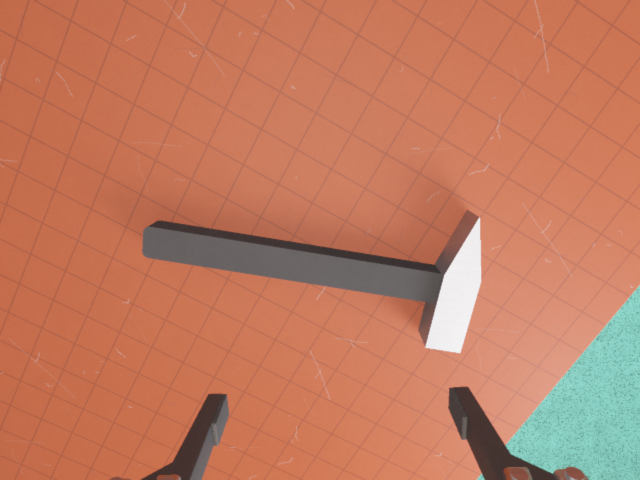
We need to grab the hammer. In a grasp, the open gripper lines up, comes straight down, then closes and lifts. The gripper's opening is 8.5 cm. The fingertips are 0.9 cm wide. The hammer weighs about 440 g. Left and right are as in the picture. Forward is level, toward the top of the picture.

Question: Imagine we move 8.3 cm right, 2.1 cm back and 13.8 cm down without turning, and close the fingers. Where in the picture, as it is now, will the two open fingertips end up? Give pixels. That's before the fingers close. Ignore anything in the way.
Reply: [388, 304] and [507, 300]

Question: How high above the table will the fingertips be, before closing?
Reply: 1.4 cm

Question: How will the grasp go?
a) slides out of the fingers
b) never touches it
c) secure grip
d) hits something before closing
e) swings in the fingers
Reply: c
